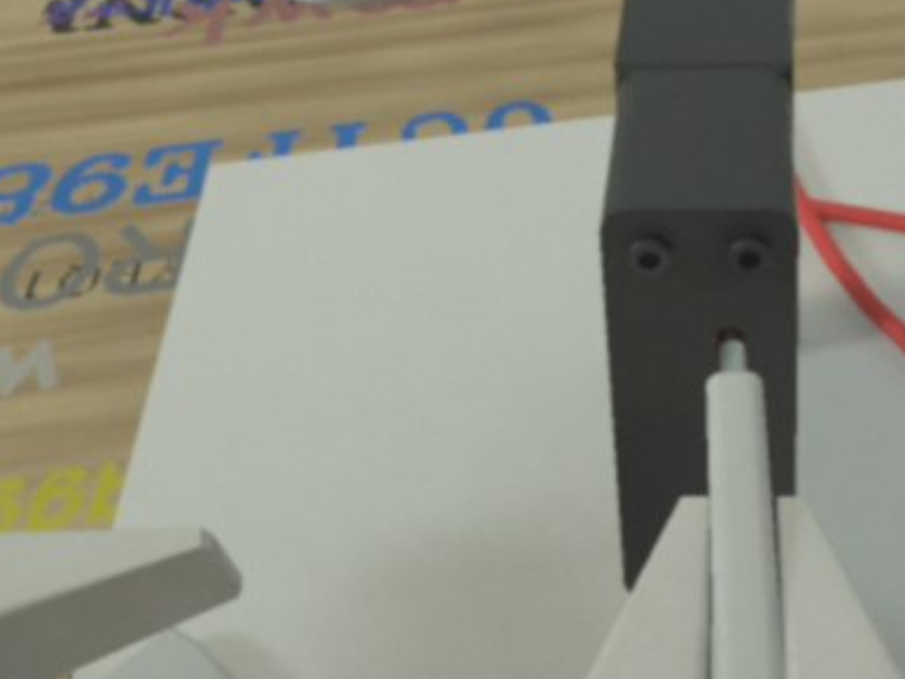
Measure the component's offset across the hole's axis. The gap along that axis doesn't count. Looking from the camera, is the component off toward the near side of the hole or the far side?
Near side
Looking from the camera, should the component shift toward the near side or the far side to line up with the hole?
Far side
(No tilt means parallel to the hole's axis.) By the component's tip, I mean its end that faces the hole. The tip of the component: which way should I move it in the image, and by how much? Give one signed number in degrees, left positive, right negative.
-2°
